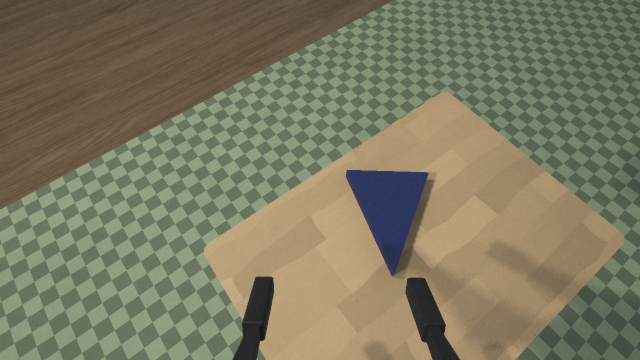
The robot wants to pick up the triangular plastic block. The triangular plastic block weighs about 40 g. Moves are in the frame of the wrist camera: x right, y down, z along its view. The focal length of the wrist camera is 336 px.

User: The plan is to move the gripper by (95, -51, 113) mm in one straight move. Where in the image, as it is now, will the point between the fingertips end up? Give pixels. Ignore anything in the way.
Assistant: (443, 183)

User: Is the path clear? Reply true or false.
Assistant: true

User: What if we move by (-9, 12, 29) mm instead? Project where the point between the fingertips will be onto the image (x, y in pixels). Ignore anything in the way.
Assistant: (321, 291)

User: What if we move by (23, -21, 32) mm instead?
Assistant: (375, 235)

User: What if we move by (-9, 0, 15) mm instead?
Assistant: (321, 277)

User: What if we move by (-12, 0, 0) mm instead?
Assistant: (316, 285)

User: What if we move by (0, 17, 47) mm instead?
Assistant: (335, 288)

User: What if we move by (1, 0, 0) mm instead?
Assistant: (341, 285)
